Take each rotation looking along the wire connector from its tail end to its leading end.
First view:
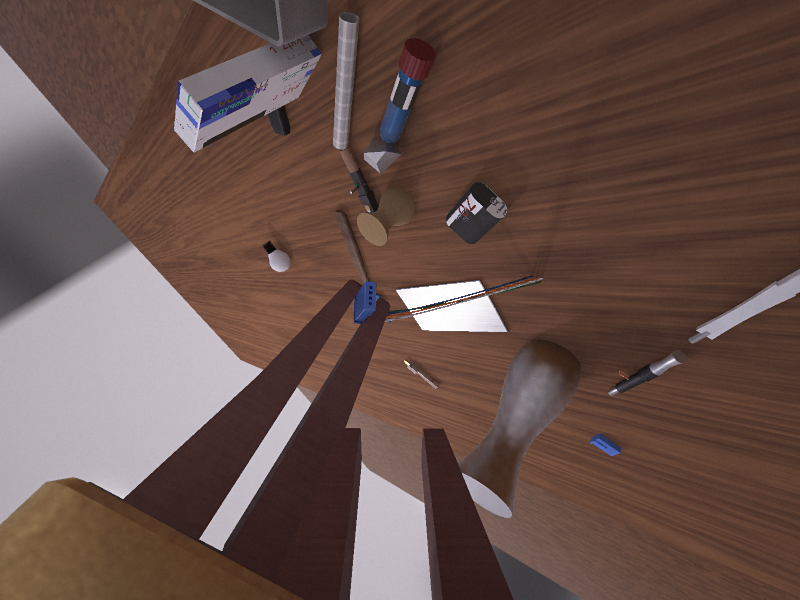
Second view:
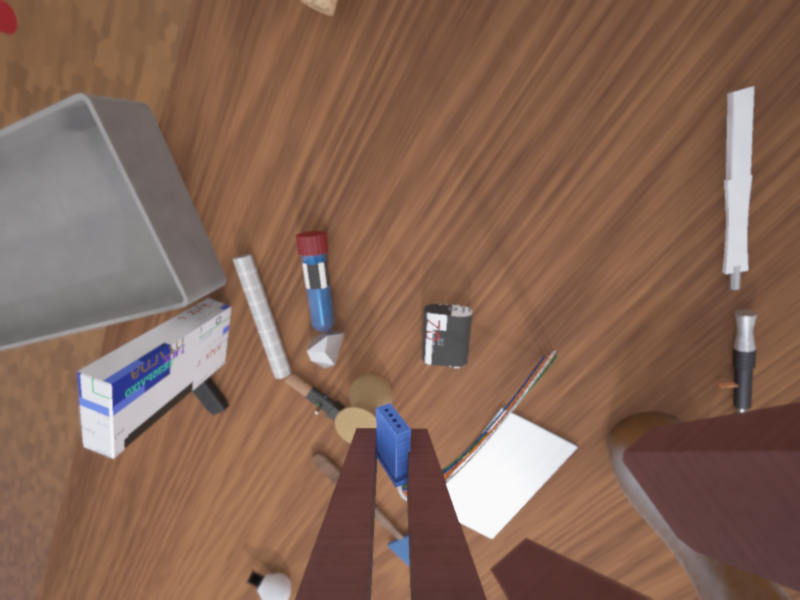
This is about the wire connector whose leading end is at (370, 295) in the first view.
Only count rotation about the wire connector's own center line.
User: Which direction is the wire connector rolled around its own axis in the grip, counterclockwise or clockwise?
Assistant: Clockwise
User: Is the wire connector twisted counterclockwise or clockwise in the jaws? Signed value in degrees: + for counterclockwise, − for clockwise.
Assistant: -27.9
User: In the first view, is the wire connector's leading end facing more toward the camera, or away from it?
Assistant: Toward
